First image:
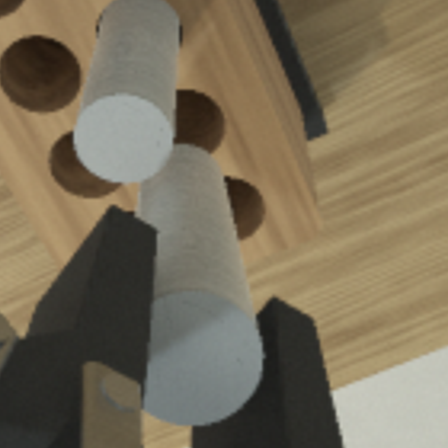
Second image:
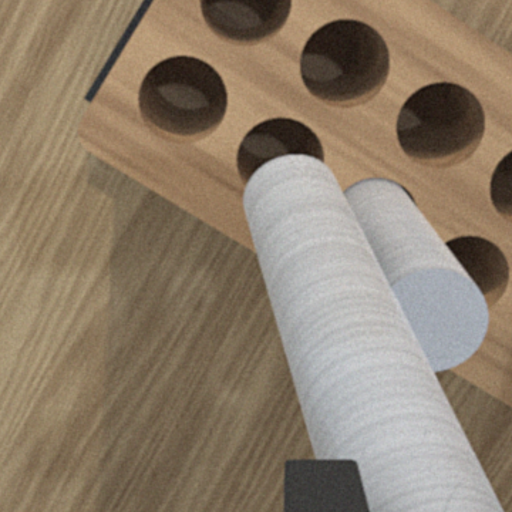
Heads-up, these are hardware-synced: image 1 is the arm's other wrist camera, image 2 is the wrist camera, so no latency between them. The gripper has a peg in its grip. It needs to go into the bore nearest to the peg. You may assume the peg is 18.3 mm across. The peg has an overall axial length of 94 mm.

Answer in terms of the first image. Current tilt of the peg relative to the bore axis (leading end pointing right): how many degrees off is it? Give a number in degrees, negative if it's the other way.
-1
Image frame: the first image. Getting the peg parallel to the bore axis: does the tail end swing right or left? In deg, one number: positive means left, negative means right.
1
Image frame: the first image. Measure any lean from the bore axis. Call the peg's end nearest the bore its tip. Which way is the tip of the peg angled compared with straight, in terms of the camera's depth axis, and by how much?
Away from the camera, 16°
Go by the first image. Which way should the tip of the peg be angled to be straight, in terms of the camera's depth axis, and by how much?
Toward the camera, 16°
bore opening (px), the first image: (184, 126)
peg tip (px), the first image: (182, 185)
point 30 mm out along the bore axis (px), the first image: (182, 189)
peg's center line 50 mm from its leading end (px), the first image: (185, 255)
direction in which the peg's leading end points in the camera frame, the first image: [-0.02, -0.24, 0.97]
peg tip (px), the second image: (290, 197)
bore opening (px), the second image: (280, 160)
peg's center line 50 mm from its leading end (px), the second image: (366, 389)
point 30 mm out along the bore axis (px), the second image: (291, 200)
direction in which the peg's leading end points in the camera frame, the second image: [-0.13, -0.45, 0.88]
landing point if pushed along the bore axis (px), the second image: (280, 160)
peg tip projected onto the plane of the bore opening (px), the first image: (184, 126)
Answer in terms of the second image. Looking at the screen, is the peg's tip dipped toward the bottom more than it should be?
No
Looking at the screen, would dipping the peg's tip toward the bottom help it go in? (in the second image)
Yes
